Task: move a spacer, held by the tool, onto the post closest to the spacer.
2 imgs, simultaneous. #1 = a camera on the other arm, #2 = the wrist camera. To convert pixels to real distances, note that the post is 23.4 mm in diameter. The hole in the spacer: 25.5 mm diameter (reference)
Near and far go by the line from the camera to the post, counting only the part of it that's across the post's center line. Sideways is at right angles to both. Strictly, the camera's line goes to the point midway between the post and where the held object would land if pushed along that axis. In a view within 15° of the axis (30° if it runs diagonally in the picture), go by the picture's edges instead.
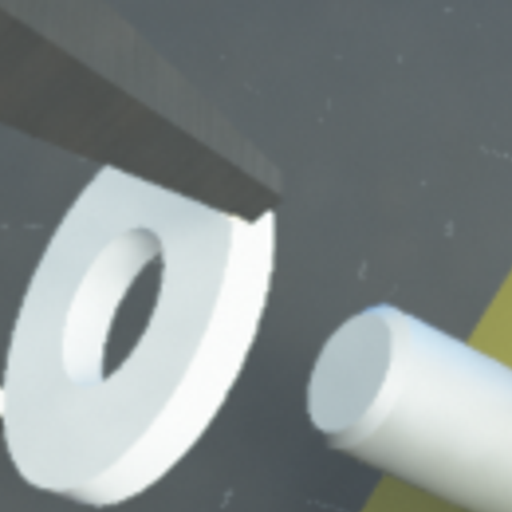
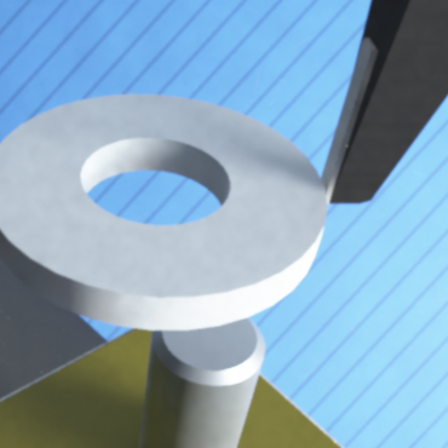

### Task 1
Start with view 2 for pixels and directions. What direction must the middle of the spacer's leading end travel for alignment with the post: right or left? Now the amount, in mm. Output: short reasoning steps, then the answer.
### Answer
Leading end at (152, 211), post at (209, 333)
Gap along the axis ≈ 27.9 mm
Pushed straight on, it lands at (141, 319)
Its miss has a component of 69.3 px left
Scale that way ≈ 4.88 px/mm
Offset = 69.3 / 4.88 = 14.2 mm
Final answer: Right, 14.2 mm

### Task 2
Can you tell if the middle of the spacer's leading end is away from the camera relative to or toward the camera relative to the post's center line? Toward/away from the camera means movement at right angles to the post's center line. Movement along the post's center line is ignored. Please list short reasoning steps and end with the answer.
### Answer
View 2: leading end at (152, 211), post at (209, 333)
View 1: leading end at (150, 325), post at (349, 372)
Let g be the gap along the axis, d the offset away from view 2's camera, and s the offset to the right in view 2
s ≈ -14.2 mm
In view 2 it looks 19.2 mm out along the axis: 0.69 g + 0.73 d + 0.05 s = 19.2
In view 1 it looks 6.9 mm across the axis (down is positive): -0.83 d - 0.55 s = 6.9
Solving: g = 27.7 mm, d = 1.1 mm
Final answer: Away

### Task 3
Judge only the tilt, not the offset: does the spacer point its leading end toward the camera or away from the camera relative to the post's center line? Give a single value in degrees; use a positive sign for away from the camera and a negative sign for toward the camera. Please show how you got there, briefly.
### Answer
If it were straight, the spacer would be seen about 53° from end-on
It's seen about 53° from end-on
Its back end leans 53 - 53 = 0°
Final answer: 0
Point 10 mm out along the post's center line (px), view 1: (300, 347)
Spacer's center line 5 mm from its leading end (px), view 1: (123, 312)
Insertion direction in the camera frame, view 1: [0.78, 0.29, 0.56]
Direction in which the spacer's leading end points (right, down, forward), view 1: [0.78, 0.29, 0.56]
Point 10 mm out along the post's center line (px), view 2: (216, 299)
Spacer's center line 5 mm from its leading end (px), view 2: (154, 188)
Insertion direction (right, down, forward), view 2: [-0.05, 0.70, 0.71]
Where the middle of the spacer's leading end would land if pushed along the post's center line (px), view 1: (291, 392)
